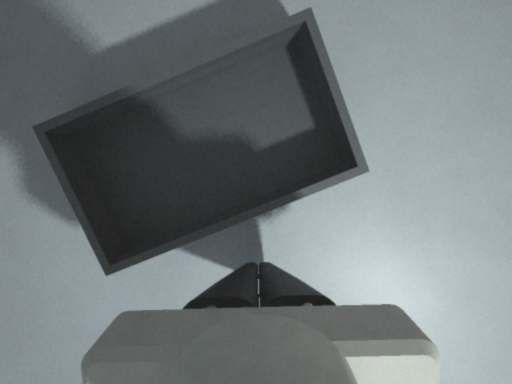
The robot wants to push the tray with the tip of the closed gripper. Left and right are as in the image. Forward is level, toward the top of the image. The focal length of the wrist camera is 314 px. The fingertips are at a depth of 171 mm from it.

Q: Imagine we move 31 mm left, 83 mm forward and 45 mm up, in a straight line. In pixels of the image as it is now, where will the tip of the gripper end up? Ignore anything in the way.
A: (174, 103)

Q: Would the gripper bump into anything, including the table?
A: Yes
